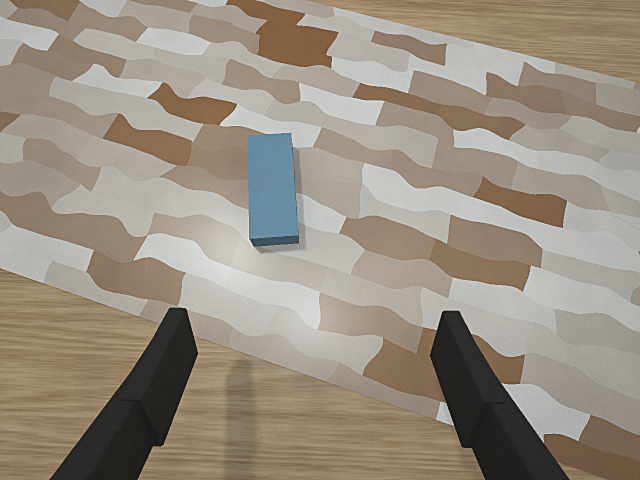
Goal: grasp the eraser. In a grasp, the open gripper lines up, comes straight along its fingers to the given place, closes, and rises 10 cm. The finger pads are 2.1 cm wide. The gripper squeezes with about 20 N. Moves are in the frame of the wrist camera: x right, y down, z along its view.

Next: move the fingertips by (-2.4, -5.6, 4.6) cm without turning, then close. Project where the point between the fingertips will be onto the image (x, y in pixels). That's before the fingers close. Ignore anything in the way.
(268, 194)

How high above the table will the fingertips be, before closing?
1.3 cm

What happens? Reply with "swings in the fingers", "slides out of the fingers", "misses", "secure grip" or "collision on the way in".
secure grip
